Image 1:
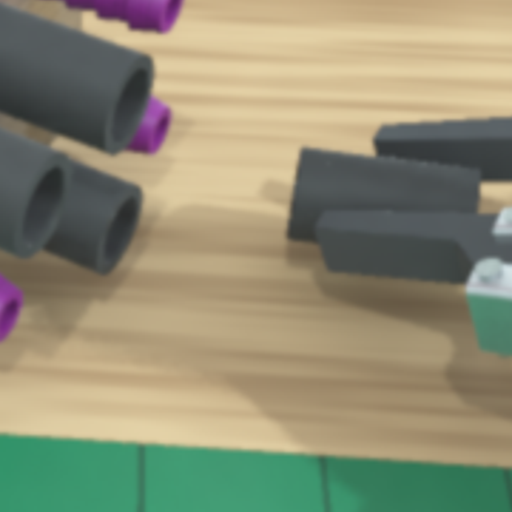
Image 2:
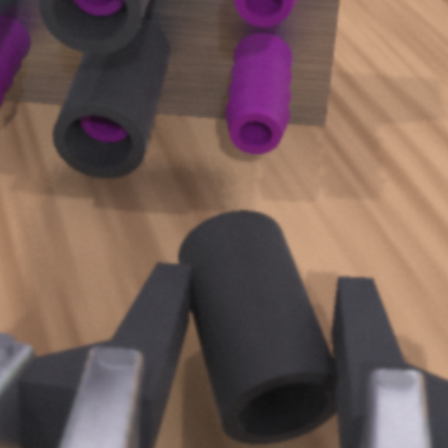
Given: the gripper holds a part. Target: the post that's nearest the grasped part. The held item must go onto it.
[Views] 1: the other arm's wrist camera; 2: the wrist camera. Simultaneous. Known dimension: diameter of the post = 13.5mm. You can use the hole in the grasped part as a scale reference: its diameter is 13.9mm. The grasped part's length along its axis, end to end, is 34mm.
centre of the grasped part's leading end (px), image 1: [293, 193]
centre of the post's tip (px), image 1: [160, 131]
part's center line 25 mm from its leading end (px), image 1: [421, 211]
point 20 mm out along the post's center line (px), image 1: [248, 164]
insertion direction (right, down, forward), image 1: [-0.86, -0.38, 0.34]
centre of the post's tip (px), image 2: [255, 134]
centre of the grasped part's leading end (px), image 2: [230, 248]
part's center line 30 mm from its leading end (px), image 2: [276, 387]
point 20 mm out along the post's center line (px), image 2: [248, 202]
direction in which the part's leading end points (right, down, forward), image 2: [-0.18, -0.52, 0.83]
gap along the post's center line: 30.8 mm
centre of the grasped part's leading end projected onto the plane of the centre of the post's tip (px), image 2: [244, 137]
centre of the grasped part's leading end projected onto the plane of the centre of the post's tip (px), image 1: [155, 141]

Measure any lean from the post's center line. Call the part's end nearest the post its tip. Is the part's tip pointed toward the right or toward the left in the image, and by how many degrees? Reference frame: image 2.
Toward the left, 18.4°

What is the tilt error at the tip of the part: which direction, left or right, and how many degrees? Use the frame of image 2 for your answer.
Left, 18.4°

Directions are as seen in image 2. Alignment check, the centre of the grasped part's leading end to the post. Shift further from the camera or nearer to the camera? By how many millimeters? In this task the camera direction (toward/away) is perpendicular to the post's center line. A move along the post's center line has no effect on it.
nearer, 1.2 mm
